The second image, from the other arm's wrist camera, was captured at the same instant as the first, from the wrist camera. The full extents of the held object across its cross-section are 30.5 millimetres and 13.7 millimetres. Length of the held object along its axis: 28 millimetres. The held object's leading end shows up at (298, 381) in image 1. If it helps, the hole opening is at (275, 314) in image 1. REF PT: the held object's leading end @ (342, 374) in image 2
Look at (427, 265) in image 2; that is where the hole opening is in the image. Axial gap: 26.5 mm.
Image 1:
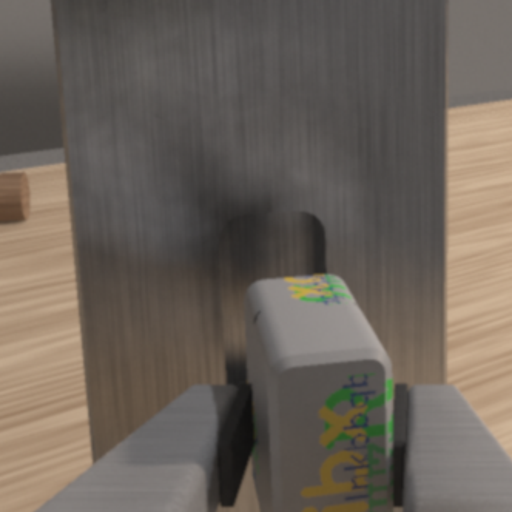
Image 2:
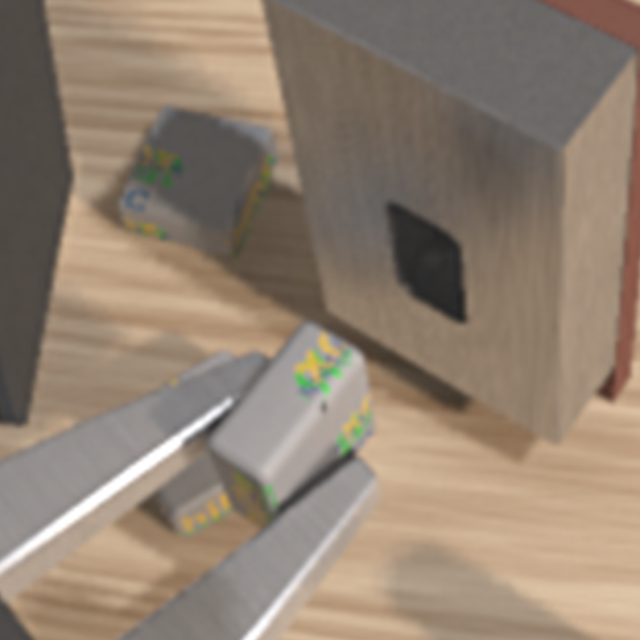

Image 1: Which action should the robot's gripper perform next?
It's lined up and straight, so guide it straight in.
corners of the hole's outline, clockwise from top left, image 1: (217, 216), (325, 209), (330, 404), (228, 416)
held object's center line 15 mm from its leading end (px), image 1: (315, 430)
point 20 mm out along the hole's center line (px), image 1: (292, 362)
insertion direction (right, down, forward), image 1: [-0.25, -0.25, 0.93]
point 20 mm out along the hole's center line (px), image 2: (364, 346)
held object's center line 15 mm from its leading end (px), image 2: (292, 438)
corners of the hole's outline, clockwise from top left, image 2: (383, 195), (461, 239), (468, 330), (397, 289)
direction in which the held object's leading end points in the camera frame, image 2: [0.57, -0.68, 0.46]
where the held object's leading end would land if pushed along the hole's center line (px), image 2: (427, 265)
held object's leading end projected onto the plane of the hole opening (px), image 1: (275, 315)
